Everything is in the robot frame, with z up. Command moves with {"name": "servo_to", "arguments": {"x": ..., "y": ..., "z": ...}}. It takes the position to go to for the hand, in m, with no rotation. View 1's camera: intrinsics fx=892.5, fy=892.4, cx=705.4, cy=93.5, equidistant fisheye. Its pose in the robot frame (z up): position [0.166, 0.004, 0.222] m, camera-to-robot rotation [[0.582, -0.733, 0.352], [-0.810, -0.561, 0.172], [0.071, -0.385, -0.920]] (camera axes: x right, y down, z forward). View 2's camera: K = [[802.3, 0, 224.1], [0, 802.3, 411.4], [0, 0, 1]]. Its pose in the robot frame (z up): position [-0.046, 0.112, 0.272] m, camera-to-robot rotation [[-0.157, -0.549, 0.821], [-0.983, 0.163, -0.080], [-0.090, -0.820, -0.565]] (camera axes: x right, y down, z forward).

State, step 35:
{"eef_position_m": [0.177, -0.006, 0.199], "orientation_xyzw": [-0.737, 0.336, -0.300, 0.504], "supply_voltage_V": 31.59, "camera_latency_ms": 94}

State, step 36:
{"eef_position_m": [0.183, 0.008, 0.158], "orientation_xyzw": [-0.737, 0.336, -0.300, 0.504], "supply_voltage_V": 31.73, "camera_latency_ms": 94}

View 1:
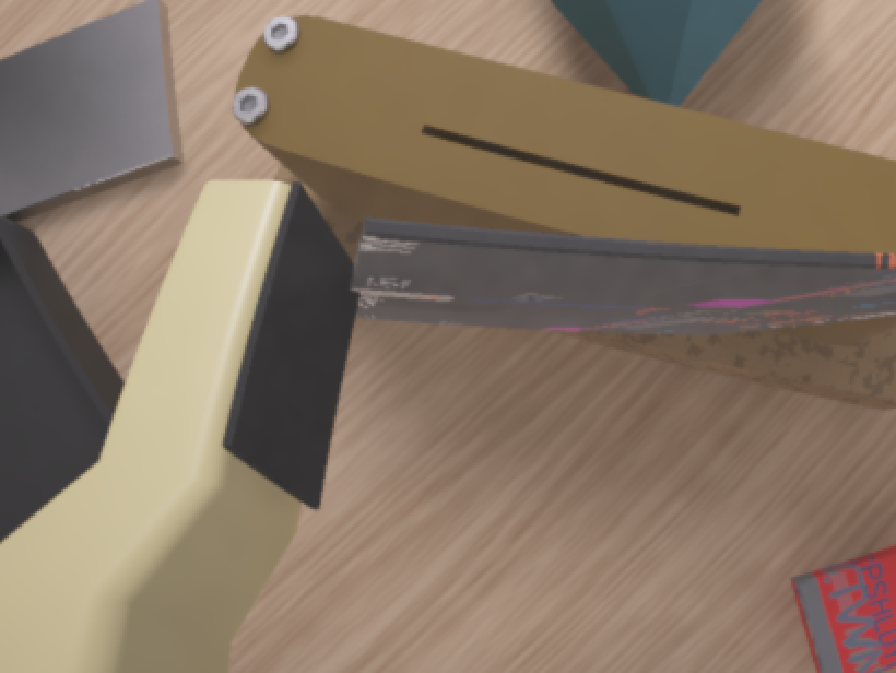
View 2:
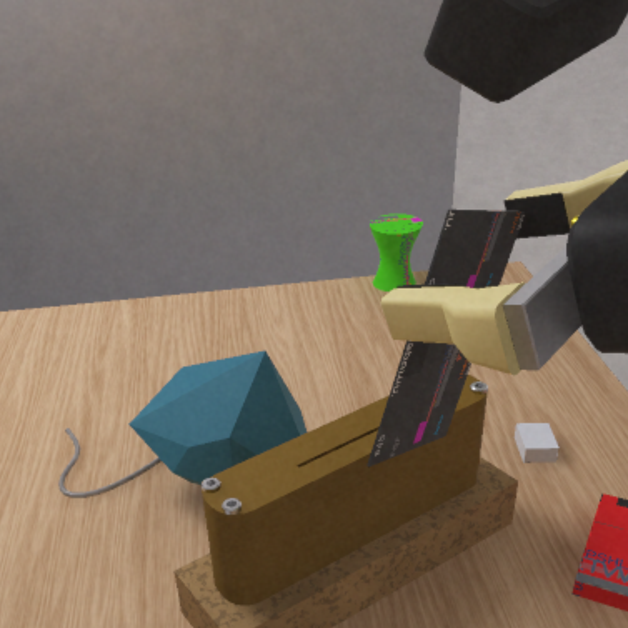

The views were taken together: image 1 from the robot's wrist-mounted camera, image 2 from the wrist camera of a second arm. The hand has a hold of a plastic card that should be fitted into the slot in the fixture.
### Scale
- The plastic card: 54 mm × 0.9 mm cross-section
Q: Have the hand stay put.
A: {"name": "servo_to", "arguments": {"x": 0.183, "y": 0.008, "z": 0.158}}

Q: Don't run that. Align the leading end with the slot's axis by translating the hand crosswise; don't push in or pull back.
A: {"name": "servo_to", "arguments": {"x": 0.208, "y": 0.020, "z": 0.158}}

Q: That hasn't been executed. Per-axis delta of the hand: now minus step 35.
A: [0.006, 0.014, -0.041]
